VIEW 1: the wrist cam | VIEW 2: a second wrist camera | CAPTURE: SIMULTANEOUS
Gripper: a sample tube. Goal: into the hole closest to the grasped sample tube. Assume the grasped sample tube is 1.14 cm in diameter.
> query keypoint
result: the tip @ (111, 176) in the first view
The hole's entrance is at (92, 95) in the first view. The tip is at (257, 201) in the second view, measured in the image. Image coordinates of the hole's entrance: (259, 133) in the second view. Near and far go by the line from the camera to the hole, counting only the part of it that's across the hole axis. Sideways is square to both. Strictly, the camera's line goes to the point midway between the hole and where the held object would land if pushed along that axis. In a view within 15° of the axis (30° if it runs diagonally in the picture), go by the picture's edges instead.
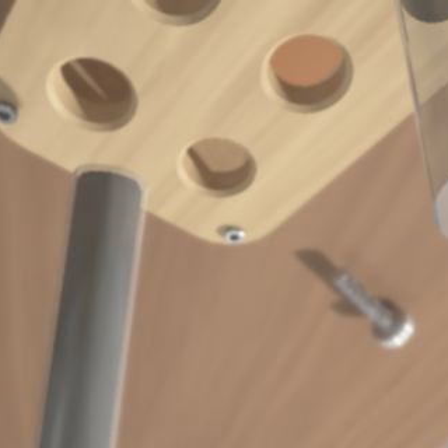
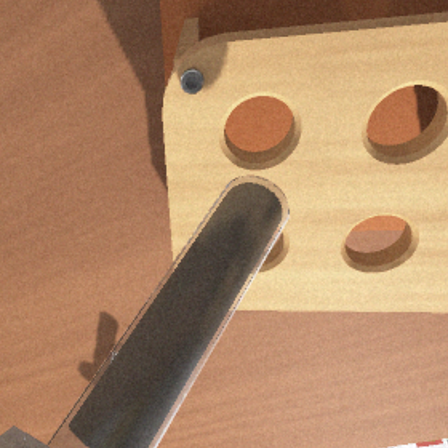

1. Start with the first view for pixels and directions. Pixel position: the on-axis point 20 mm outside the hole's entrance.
(70, 184)
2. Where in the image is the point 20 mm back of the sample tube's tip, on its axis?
(93, 305)
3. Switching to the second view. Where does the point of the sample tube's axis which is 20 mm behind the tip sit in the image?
(201, 289)
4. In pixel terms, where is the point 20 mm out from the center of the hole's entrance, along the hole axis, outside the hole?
(266, 187)
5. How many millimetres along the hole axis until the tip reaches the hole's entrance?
14 mm
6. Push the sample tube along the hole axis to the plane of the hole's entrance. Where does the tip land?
(254, 163)
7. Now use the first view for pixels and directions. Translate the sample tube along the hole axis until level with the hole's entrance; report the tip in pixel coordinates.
(122, 117)
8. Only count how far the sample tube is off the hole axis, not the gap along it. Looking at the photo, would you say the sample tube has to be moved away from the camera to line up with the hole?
No
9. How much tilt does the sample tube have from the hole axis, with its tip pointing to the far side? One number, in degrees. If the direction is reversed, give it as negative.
-28
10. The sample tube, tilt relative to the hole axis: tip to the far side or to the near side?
near side
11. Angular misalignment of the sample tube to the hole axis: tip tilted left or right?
left
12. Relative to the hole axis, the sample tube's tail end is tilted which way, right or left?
right
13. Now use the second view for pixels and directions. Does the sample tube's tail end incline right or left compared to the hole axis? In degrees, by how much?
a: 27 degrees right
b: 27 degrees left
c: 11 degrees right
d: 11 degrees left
b
